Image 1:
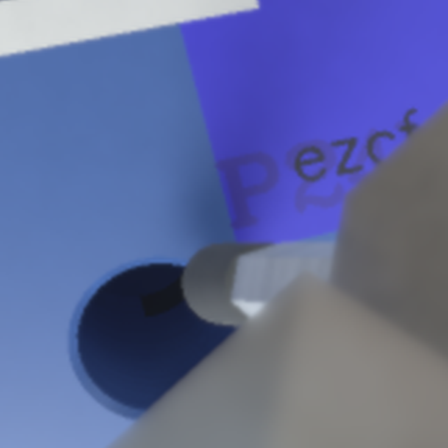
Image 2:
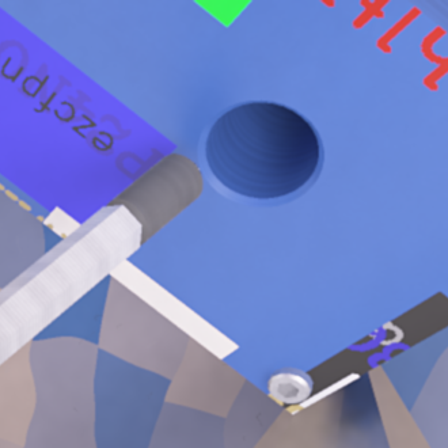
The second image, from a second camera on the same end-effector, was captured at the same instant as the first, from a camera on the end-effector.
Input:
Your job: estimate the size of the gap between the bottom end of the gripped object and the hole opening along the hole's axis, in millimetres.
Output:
5 mm

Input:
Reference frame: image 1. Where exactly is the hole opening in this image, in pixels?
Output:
(162, 341)

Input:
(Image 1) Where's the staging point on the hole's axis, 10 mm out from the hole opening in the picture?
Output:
(171, 374)

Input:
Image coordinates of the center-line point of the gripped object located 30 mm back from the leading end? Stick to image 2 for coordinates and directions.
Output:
(46, 288)

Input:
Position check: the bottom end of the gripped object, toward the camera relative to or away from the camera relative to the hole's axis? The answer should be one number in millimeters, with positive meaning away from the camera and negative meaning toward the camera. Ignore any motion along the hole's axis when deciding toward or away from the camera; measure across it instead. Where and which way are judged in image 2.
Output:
+4

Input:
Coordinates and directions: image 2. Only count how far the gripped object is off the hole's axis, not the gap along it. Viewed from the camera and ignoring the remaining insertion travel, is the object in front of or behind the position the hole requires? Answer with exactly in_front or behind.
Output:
behind

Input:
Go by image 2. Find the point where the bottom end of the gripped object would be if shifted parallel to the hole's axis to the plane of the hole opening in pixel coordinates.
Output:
(196, 154)

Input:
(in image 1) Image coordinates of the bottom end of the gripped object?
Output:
(219, 283)

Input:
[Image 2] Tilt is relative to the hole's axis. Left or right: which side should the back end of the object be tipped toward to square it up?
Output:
Right

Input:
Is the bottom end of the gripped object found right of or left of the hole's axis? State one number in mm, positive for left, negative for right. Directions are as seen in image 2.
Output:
+8

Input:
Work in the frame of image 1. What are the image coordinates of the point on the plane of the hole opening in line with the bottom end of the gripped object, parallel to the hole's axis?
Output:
(213, 269)

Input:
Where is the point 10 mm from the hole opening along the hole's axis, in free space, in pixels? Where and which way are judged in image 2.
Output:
(237, 197)

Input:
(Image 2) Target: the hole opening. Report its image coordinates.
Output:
(258, 155)

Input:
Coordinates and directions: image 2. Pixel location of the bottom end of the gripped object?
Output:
(184, 174)

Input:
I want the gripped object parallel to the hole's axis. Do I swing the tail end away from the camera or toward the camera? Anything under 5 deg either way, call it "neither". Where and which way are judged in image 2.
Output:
Toward

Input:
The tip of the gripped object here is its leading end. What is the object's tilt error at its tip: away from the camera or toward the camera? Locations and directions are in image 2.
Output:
The tip is off by 7° toward the camera.

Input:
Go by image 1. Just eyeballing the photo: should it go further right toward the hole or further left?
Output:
It should go further left.

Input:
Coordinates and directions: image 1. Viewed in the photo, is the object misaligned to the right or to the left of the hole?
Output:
Right
